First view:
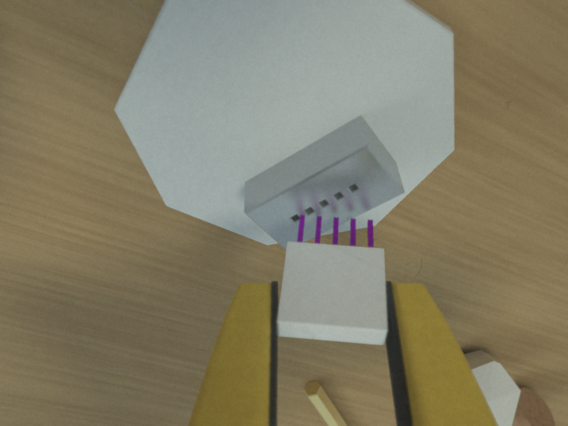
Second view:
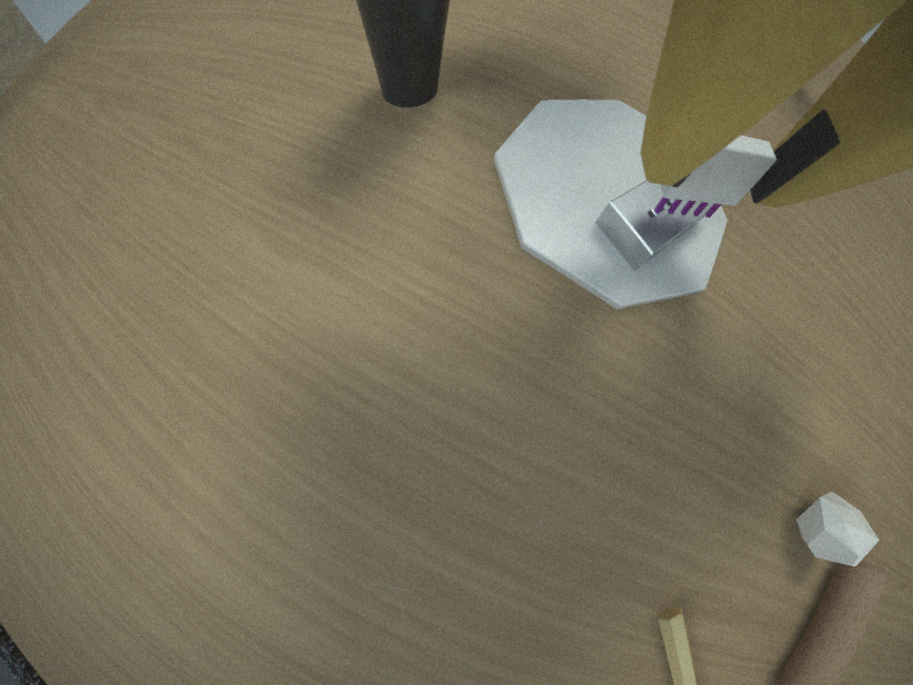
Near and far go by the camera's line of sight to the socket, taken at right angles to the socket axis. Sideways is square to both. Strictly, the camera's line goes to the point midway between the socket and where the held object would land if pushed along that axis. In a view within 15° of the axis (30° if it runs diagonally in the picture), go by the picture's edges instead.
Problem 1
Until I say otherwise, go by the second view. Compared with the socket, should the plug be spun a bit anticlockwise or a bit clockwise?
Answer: anticlockwise

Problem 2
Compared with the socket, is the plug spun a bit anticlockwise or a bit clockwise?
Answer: clockwise

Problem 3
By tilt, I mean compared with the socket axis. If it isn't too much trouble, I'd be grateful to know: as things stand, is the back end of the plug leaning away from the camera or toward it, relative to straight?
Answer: Toward

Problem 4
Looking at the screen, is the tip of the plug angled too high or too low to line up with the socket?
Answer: Too low

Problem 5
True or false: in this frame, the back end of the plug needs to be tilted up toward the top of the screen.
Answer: False

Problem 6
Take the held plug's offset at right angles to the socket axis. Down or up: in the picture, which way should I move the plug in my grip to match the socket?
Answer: up
